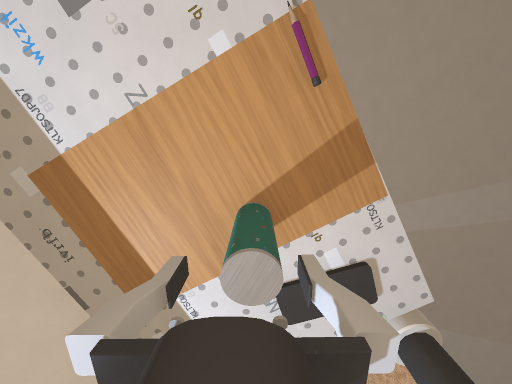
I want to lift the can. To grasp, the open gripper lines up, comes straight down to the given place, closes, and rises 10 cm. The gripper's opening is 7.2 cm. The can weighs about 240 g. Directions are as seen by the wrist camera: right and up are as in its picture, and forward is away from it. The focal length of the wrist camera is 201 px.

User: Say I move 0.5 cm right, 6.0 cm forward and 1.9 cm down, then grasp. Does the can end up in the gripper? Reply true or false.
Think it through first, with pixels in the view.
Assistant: Open fingertips: (214, 262) and (289, 261)
Their height above the table: 10.9 cm
Way in: clear.
The fingers overlap it by 2.5 cm from their tips.
Width at the pads: 5.2 cm
Once gripped, the pads press on it head-on.
Weight: about 240 g
Center of mass: (253, 241), 0.1 cm horizontally from the middle of where it's gripped
The pads can hold that.
Answer: true
